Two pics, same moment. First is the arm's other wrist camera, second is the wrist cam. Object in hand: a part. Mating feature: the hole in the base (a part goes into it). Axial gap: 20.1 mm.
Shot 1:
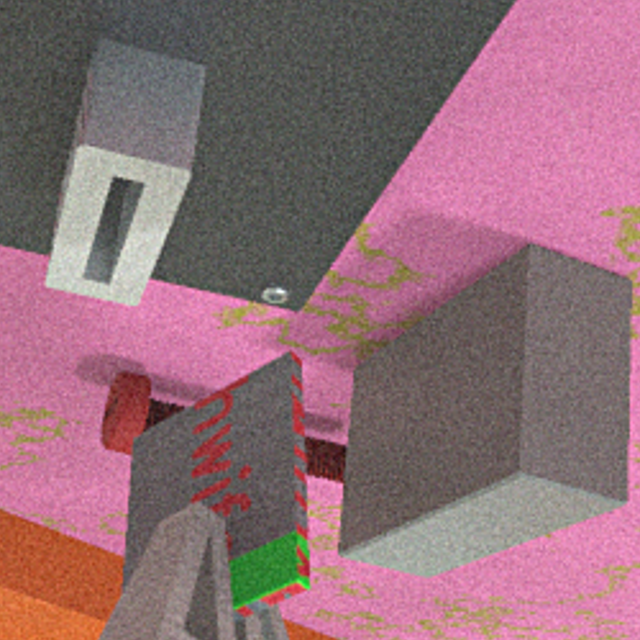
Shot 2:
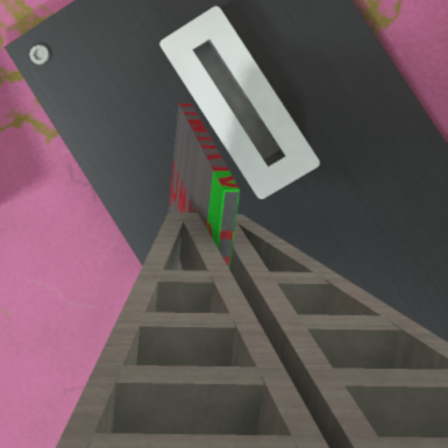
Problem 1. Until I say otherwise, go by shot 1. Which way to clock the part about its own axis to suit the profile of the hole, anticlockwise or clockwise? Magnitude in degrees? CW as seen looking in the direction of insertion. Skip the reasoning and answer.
Anticlockwise, 36 degrees
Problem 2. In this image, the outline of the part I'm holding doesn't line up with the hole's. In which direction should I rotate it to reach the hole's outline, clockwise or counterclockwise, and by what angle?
Counterclockwise, 36°.
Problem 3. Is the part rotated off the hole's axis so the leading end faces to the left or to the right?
Left
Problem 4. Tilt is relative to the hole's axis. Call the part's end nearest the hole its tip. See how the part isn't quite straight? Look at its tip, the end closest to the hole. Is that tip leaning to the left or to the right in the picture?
Left
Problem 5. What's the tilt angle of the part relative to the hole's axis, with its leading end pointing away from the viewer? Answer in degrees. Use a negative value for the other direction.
21
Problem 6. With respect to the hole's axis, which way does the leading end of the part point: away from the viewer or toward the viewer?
Away
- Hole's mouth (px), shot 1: (111, 234)
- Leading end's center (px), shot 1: (214, 399)
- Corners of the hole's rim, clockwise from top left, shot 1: (112, 175), (145, 183), (110, 284), (82, 278)
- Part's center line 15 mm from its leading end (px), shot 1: (212, 498)
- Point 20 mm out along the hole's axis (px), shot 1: (88, 384)
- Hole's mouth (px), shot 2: (238, 102)
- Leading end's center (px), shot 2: (178, 171)
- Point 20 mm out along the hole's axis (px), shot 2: (245, 107)
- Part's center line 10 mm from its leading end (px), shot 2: (189, 198)
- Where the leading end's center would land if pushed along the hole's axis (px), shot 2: (180, 159)
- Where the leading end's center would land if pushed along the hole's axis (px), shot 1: (233, 248)
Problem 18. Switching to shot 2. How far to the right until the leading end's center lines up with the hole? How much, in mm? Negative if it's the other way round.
11
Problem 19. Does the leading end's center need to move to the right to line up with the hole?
Yes
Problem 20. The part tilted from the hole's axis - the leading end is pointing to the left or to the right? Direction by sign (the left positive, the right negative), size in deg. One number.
11
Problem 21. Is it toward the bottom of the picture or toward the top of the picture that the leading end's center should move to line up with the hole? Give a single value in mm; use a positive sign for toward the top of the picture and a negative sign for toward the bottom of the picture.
11
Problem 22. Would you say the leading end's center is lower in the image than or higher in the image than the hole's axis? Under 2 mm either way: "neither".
Lower
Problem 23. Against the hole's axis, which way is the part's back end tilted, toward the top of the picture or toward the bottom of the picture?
Down
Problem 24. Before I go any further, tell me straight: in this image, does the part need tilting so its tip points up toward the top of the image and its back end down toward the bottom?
No
